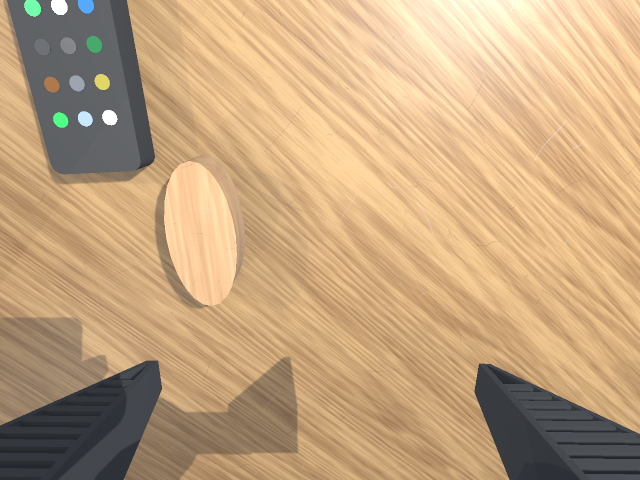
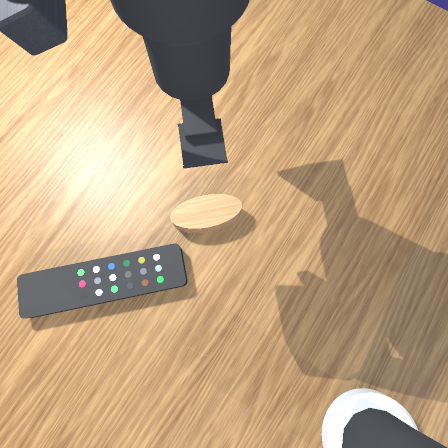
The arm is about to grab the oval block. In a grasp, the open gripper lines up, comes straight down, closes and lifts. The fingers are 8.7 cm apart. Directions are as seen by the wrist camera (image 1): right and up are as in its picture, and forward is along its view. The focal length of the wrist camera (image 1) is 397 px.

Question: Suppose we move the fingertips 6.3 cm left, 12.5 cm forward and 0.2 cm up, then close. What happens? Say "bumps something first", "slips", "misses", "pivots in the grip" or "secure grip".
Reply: slips
